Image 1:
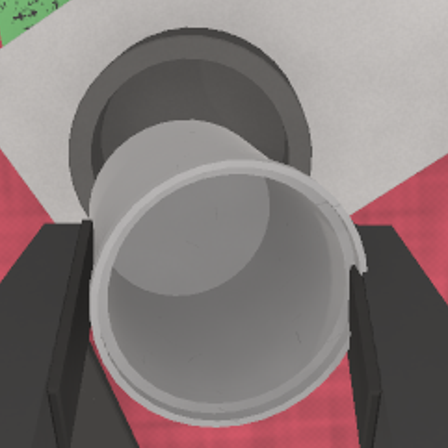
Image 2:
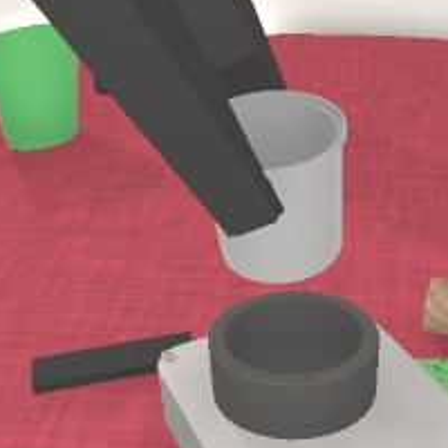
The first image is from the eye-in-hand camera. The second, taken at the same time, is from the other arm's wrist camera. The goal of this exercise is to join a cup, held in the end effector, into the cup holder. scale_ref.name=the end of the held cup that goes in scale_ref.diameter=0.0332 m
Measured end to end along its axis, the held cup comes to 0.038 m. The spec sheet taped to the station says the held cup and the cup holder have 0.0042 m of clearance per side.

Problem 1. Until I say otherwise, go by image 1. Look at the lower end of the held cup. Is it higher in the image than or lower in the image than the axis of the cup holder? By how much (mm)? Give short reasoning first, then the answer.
Leading end at (183, 211), cup holder at (189, 156)
Gap along the axis ≈ 30.2 mm
Pushed straight in, it lands at (191, 169)
Its miss has a component of 13.0 px down in the image
Scale that way ≈ 4.62 px/mm
Offset = 13.0 / 4.62 = 2.8 mm
Answer: lower, 2.8 mm
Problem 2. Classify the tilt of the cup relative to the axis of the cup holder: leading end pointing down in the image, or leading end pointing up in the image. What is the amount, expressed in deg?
up, 2°
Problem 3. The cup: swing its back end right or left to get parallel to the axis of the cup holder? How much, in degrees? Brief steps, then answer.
Leading end at (183, 211)
30 mm back along its center line: (220, 275)
If it were straight, that would be at (171, 270)
The difference has a component of 48.6 px right
At about 6.93 px/mm, that's 48.6 / 6.93 = 7.0 mm
Its back end leans asin(7.0 / 30) = 13° that way, so its leading end points left
Answer: left, 13°
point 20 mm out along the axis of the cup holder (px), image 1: (184, 181)
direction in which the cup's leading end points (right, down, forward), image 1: [-0.22, -0.20, 0.96]
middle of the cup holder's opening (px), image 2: (293, 333)
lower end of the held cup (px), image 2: (281, 243)
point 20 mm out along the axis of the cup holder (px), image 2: (292, 274)
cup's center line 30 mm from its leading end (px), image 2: (270, 154)
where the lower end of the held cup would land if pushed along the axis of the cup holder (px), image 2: (284, 333)
